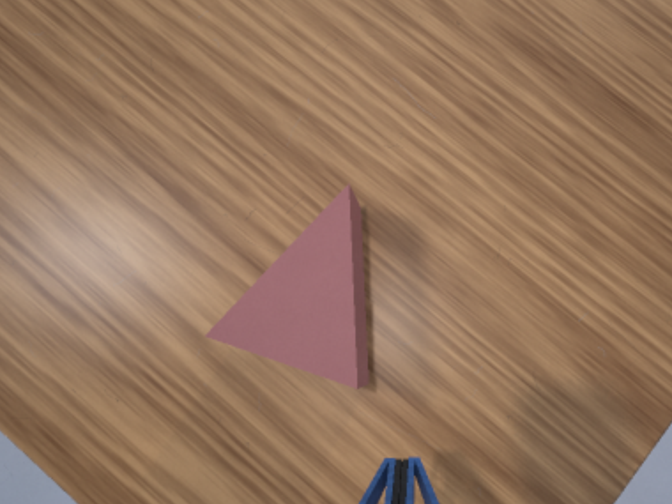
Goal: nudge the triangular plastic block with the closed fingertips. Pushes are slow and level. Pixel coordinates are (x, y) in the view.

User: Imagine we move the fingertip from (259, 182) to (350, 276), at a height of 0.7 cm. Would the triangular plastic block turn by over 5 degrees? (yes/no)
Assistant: yes
